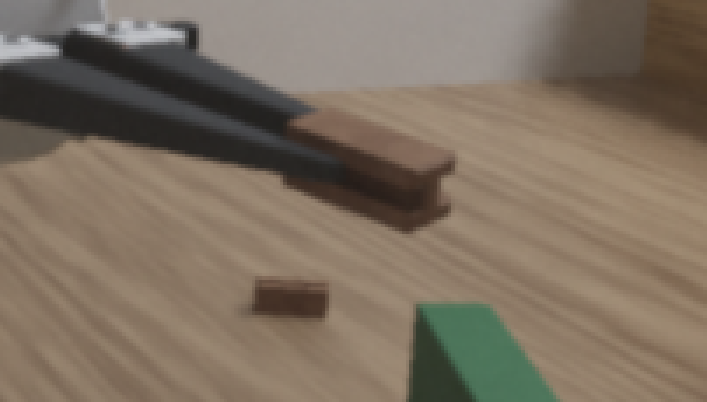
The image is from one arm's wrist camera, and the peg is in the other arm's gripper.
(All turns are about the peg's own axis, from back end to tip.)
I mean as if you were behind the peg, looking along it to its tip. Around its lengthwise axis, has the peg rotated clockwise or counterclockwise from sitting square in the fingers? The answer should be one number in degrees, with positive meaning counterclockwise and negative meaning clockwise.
-5
